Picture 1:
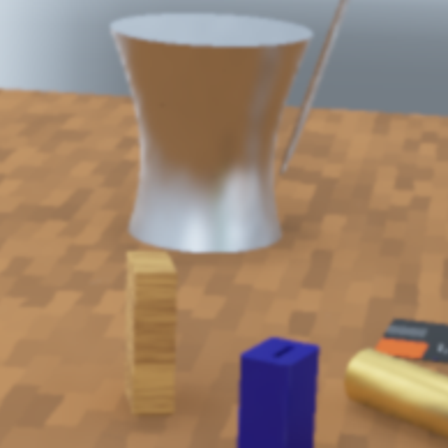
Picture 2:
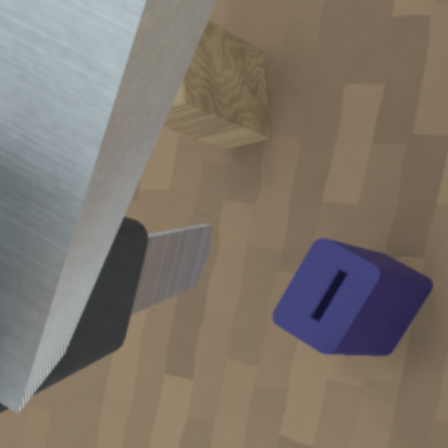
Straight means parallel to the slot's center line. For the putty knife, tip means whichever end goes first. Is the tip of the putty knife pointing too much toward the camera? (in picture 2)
No
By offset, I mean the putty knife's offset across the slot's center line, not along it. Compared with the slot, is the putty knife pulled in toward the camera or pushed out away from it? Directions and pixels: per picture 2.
Pushed out
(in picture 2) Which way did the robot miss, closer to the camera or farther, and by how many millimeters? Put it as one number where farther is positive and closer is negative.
+4.6 mm
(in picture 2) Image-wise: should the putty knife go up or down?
Down
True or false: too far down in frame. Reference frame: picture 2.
False
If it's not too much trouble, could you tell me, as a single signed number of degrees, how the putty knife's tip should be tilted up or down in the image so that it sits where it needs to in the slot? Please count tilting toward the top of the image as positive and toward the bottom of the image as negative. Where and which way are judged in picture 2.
-6.2°
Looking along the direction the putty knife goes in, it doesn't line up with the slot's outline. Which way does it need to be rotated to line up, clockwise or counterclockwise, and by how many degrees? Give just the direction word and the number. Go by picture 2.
clockwise 14.4
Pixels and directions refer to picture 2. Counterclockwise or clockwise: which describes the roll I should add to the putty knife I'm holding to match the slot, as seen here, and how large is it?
Clockwise, 14.4°.
